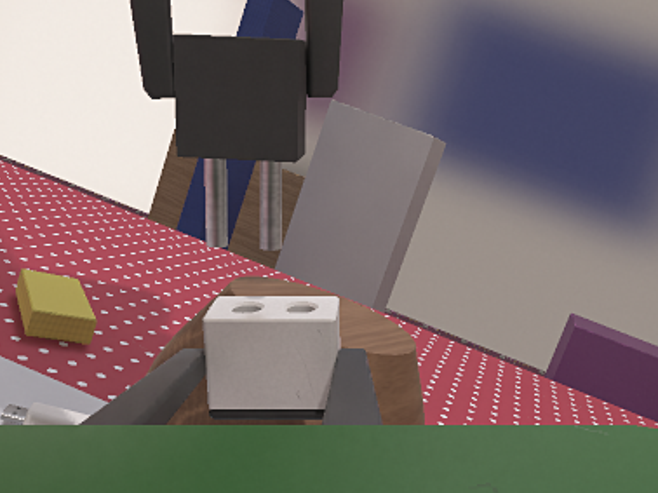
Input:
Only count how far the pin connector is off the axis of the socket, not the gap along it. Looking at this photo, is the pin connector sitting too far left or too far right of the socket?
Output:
It's sitting too far left.

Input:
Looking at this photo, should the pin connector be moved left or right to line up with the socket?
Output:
It should be moved right.

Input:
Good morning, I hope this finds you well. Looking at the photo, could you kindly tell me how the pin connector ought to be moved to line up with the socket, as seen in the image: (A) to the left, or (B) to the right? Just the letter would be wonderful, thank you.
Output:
B

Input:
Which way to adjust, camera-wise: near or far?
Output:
Near.

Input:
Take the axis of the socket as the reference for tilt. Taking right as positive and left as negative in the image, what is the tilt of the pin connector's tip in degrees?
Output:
-2.6°

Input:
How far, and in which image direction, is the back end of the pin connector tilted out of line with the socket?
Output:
2.6° to the right
